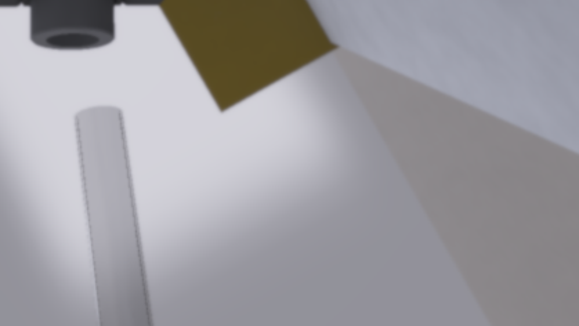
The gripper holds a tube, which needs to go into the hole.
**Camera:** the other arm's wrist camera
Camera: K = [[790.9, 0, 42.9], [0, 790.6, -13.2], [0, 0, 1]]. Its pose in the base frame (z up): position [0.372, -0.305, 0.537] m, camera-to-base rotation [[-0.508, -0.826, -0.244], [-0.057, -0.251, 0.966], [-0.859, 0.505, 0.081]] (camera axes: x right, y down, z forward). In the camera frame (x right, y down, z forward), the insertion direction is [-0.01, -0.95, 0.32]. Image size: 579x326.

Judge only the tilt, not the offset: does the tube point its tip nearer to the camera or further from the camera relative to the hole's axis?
Further
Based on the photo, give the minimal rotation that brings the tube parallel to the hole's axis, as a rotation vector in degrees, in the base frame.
[-8, 3, -8]
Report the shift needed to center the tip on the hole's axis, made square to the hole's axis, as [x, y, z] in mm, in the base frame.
[2.3, 0.5, 4.3]
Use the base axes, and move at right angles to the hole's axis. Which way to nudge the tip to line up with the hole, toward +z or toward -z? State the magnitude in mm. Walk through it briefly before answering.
Move to the right ≈ -4.9 mm, along [-0.48, -0.10, -0.87]
Move further from the camera ≈ 0.0 mm, along [-0.52, 0.83, 0.19]
z: -4.9 × -0.87 + 0.0 × 0.19 = 4.3 mm
Answer: 4.3 mm +z
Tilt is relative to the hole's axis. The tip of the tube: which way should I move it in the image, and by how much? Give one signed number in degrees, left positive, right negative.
-5°
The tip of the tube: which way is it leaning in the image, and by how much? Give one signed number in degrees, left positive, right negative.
5°
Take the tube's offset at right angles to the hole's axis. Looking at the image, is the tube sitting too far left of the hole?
No
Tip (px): (98,114)
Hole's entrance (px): (72,40)
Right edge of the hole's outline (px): (99,39)
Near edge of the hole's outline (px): (72,33)
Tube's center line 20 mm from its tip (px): (111,214)
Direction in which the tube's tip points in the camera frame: [-0.09, -0.86, 0.50]
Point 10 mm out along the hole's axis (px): (73,88)
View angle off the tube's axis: 70°
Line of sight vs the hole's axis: 75°
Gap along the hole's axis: 15.5 mm
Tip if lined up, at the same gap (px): (74,115)
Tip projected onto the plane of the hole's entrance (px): (96,40)
